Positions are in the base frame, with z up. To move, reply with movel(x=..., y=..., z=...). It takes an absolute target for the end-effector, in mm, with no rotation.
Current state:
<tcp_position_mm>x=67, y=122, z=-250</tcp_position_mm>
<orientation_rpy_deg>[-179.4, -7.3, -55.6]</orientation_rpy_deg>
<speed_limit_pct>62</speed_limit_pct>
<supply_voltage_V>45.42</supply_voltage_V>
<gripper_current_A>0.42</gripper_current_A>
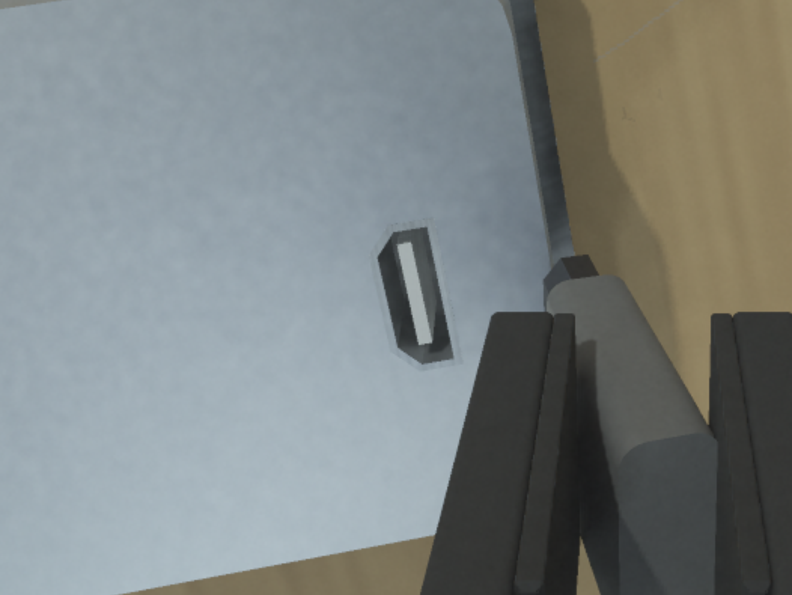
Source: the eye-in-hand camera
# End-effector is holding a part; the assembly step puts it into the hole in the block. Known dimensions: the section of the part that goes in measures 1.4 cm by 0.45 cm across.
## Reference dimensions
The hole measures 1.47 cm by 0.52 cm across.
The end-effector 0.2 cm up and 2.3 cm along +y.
movel(x=67, y=145, z=-248)
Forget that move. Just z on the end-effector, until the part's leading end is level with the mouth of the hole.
movel(x=67, y=122, z=-251)
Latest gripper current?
0.42 A
